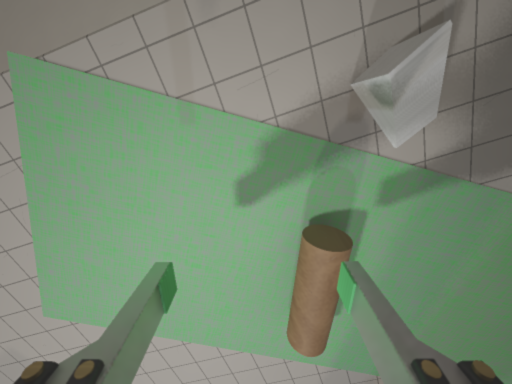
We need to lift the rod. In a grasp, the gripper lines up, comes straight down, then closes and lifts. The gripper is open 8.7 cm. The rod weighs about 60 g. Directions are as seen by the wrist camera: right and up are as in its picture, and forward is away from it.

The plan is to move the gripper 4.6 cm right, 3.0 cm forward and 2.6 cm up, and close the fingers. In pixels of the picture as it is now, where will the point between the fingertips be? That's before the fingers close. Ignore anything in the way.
(324, 219)

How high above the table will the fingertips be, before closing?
2.1 cm

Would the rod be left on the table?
Yes

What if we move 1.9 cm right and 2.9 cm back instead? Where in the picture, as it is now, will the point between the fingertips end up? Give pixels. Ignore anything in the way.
(305, 304)

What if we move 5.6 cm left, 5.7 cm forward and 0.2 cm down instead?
(186, 249)
